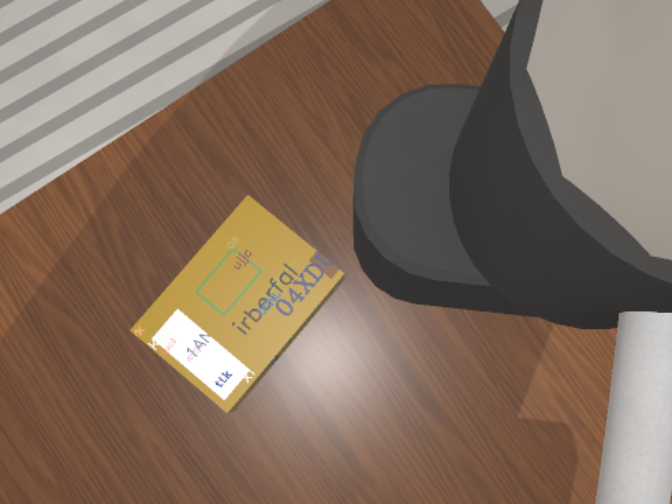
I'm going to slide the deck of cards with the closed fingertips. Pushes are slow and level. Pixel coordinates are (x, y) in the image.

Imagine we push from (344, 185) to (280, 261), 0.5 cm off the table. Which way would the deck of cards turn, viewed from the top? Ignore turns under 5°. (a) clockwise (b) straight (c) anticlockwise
b
